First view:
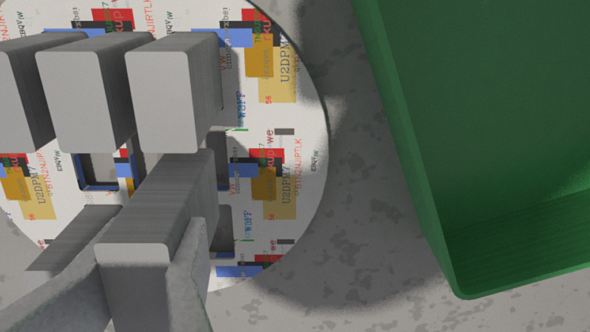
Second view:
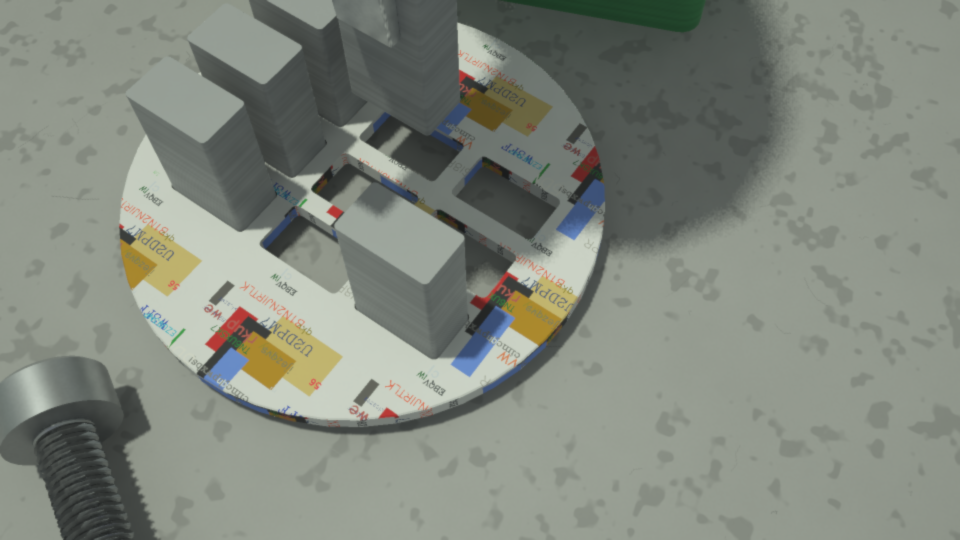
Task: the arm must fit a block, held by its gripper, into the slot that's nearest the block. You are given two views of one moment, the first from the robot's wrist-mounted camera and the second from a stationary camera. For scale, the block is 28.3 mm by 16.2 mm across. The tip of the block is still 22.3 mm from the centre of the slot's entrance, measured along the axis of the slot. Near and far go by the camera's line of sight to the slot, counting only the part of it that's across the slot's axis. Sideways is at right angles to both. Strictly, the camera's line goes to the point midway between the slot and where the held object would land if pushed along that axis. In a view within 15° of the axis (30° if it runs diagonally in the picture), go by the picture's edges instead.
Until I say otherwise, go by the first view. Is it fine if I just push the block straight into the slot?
Yes. It's lined up and straight, so push it straight in.
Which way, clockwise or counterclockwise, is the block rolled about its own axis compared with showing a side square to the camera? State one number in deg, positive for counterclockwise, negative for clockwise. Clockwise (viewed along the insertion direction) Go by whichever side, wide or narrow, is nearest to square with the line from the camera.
29
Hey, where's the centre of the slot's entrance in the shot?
x=206, y=160
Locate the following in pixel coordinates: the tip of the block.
x=194, y=184
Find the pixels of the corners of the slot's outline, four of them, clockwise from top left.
x=181, y=125, x=225, y=125, x=230, y=191, x=189, y=191
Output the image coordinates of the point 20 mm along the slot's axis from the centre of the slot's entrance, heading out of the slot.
x=195, y=182
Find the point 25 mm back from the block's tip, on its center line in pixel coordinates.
x=175, y=223
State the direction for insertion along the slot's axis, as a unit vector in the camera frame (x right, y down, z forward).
[0.00, -0.42, 0.91]
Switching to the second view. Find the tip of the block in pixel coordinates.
x=405, y=95
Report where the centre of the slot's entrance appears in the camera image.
x=411, y=141
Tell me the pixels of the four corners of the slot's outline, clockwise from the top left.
x=391, y=102, x=466, y=145, x=432, y=183, x=357, y=138
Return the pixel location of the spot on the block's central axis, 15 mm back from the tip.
x=401, y=60
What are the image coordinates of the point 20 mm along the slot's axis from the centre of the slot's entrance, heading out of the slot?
x=406, y=100
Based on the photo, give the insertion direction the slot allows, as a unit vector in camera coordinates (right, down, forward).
[0.01, 0.48, 0.88]
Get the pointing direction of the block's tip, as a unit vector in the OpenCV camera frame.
[0.00, 0.48, 0.88]
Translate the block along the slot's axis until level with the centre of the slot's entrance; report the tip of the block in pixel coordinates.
x=411, y=141
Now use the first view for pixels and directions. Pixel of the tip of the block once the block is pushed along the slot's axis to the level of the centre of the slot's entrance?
x=206, y=159
